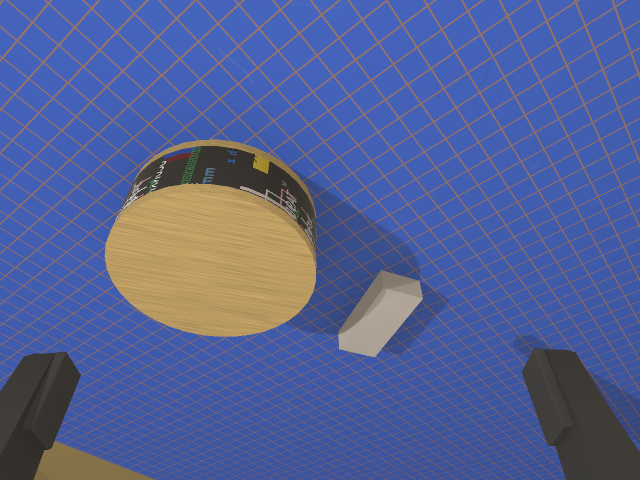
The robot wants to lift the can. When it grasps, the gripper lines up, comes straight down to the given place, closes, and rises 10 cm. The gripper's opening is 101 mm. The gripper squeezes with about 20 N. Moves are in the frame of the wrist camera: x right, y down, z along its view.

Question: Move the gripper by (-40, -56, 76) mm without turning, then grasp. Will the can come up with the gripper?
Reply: No.
